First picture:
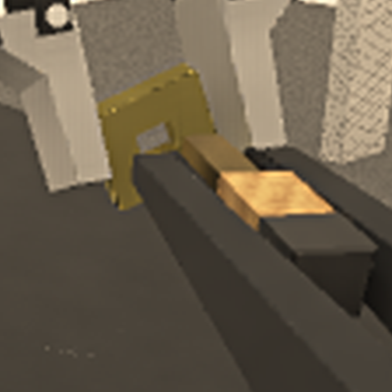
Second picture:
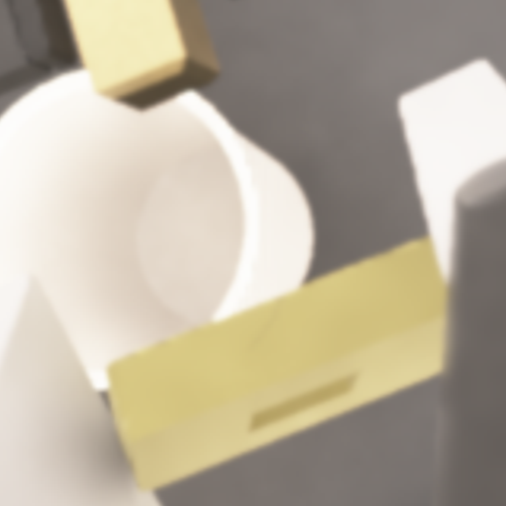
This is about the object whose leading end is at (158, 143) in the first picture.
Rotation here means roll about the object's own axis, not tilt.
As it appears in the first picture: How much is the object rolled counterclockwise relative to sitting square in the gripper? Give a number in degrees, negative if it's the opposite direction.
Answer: +17
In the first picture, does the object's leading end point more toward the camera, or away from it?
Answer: toward
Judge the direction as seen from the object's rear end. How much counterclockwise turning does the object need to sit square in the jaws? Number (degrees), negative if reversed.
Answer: +17
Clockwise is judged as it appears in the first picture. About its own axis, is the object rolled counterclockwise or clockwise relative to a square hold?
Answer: counterclockwise
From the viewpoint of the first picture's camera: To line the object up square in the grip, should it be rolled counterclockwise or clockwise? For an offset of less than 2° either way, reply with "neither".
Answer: clockwise
